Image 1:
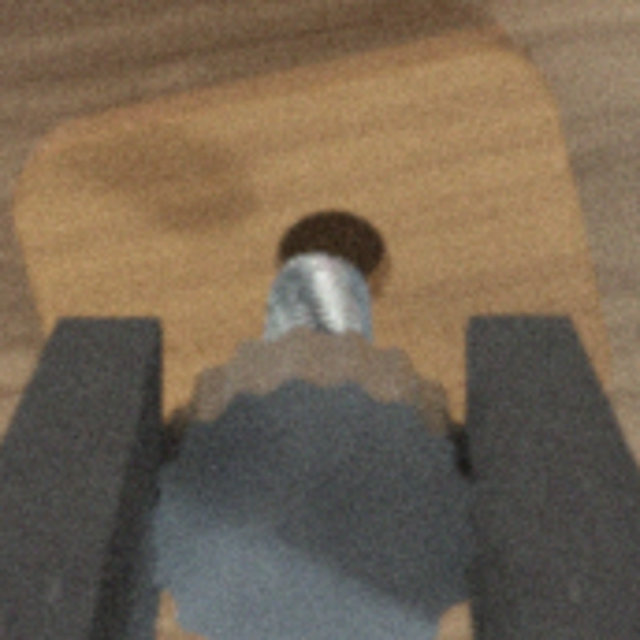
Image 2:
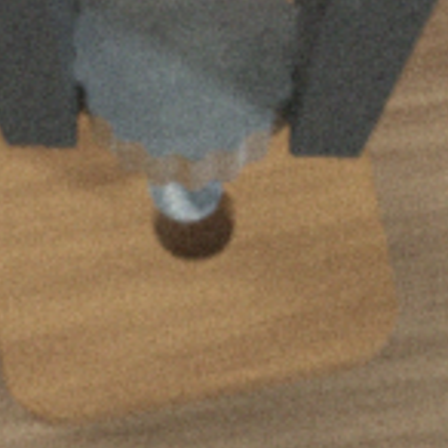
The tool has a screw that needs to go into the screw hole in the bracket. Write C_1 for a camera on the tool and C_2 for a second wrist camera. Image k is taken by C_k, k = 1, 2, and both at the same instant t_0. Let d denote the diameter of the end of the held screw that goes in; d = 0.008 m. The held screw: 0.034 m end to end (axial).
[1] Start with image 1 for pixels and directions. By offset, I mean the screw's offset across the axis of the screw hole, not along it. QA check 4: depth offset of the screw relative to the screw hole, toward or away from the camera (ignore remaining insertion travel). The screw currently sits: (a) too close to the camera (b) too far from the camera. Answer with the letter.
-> a
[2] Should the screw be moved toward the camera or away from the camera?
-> away from the camera
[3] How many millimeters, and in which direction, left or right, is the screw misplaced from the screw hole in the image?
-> 1.1 mm, left
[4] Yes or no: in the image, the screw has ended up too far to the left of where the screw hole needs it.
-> Yes
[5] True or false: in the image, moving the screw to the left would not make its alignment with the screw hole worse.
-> False
